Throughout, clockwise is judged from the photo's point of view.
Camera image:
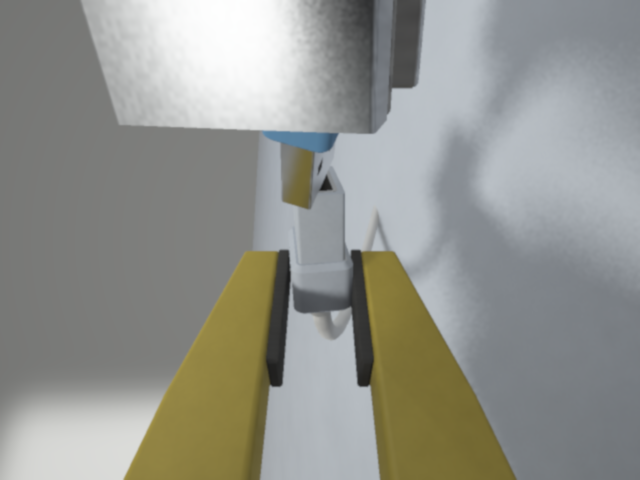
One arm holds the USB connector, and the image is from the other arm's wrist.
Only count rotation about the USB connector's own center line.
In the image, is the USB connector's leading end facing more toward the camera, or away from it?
Away

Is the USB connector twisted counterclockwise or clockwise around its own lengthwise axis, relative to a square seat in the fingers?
Counterclockwise
